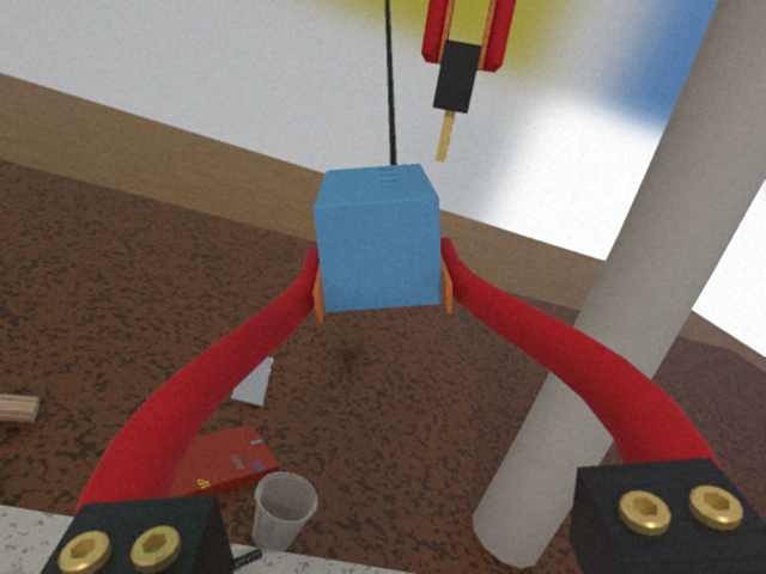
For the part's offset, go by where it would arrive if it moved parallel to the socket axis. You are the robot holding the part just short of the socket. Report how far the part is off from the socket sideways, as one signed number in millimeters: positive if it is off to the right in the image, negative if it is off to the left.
+15.8 mm
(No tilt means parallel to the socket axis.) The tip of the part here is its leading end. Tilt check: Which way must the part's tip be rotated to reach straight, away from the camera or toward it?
The tip must be rotated 2° away from the camera.
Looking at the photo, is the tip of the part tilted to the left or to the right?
To the left.
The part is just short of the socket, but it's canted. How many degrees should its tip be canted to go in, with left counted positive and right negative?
-13°
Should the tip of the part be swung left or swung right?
It should be swung right.
